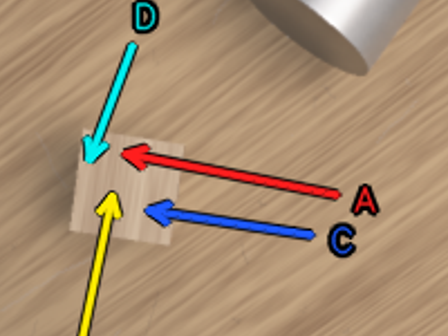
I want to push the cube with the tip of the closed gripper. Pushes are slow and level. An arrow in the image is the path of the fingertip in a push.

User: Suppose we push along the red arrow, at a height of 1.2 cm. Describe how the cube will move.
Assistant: It slides, and turns counterclockwise by about 25° (seen from above).
